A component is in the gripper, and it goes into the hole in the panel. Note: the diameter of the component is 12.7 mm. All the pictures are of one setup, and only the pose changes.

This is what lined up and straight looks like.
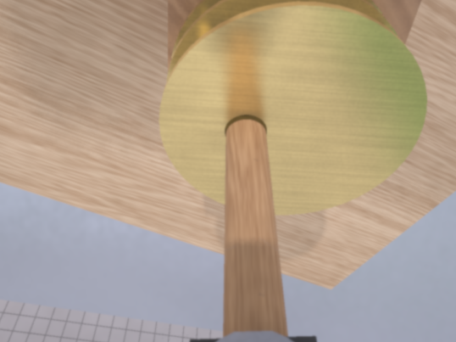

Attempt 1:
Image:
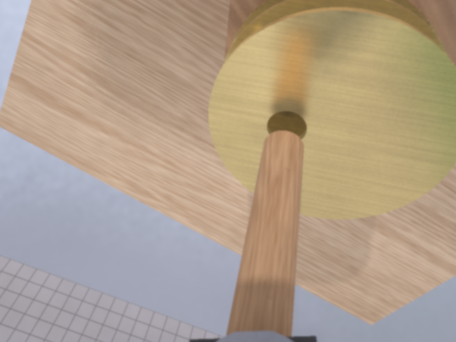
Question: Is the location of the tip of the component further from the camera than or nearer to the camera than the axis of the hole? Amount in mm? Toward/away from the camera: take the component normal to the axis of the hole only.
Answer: nearer, 0.1 mm

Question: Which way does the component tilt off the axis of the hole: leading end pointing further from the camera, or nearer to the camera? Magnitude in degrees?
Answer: 0.0°

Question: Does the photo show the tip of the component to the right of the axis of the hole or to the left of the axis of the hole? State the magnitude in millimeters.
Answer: left, 0.2 mm
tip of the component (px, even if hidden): (283, 144)

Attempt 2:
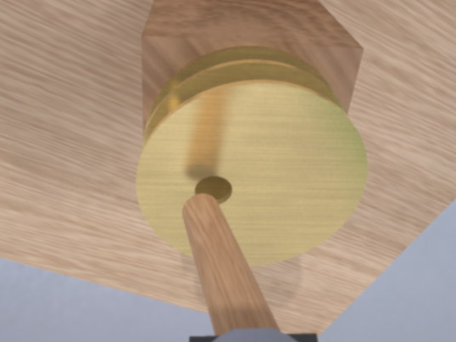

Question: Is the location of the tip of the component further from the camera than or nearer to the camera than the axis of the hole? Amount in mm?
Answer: further, 0.2 mm

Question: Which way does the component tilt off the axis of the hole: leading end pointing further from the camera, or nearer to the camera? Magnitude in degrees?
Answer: further, 18.0°

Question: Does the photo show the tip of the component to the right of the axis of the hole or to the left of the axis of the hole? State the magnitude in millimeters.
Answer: left, 4.8 mm
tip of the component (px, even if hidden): (200, 209)

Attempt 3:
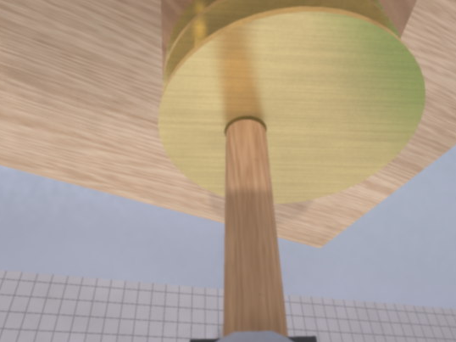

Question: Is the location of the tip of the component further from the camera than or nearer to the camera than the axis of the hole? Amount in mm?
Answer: further, 0.1 mm

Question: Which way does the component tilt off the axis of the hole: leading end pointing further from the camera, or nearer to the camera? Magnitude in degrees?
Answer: further, 6.3°

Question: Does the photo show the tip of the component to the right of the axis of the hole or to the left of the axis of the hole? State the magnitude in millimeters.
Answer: 0.0 mm
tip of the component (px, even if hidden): (245, 132)

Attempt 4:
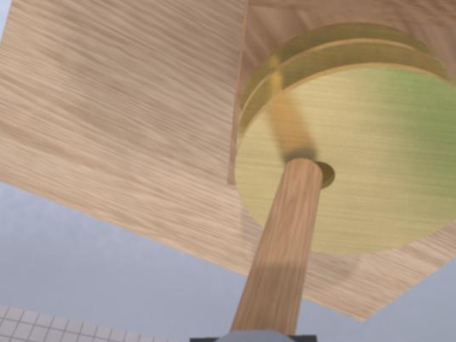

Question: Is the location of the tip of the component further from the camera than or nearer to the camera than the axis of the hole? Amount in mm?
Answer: nearer, 4.8 mm

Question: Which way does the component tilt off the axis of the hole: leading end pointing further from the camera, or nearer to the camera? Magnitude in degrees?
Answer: further, 12.4°

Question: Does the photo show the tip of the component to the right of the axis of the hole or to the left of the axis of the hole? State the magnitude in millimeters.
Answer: left, 3.6 mm
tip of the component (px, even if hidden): (303, 173)

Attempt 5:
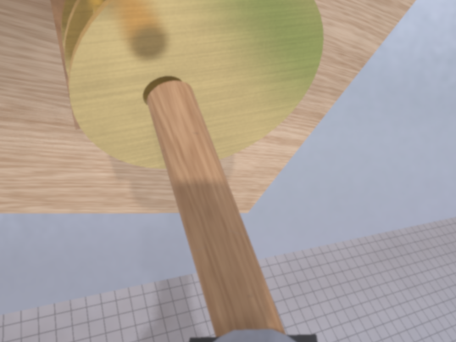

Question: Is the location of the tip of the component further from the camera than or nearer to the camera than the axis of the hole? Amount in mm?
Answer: nearer, 10.7 mm

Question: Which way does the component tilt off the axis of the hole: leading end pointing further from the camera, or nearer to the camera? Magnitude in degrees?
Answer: nearer, 9.6°
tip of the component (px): (169, 93)

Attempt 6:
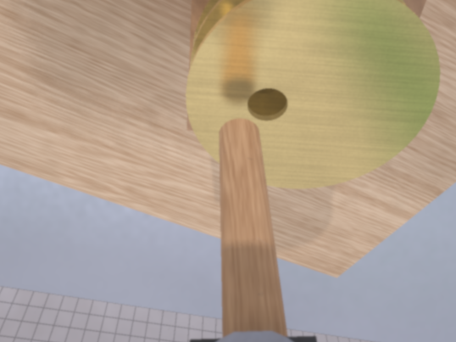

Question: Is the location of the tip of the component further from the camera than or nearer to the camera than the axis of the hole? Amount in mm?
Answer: further, 1.5 mm

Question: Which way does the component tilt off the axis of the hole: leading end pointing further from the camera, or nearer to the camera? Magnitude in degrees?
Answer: nearer, 0.6°

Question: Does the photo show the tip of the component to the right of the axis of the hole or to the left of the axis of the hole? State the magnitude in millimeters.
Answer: left, 9.9 mm
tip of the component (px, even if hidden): (239, 131)
